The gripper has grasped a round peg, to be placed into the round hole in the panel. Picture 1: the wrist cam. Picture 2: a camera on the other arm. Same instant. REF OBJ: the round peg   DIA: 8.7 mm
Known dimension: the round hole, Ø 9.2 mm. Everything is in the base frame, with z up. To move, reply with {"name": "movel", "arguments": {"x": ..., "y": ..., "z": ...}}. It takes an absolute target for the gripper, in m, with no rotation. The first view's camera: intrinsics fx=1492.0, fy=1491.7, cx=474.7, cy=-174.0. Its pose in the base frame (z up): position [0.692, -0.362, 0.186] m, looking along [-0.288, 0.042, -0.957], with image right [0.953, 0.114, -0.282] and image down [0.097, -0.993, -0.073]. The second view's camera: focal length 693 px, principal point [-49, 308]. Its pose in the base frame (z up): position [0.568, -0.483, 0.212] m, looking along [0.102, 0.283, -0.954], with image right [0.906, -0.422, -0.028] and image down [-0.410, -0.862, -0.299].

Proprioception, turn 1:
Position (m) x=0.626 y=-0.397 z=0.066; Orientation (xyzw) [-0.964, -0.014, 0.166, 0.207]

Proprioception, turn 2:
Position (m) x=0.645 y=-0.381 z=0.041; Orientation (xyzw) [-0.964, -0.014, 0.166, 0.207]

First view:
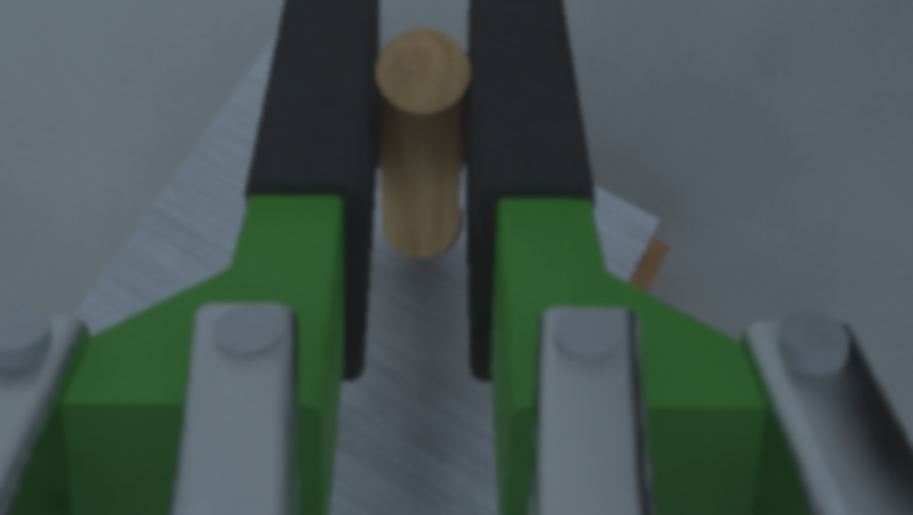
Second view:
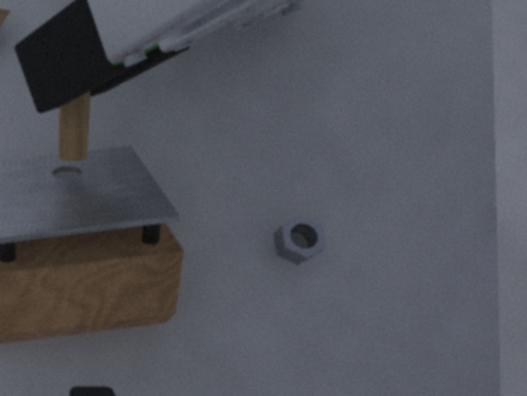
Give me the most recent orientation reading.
[-0.964, -0.014, 0.166, 0.207]
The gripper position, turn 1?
x=0.626 y=-0.397 z=0.066
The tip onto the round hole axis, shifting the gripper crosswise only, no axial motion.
{"name": "movel", "arguments": {"x": 0.645, "y": -0.379, "z": 0.040}}
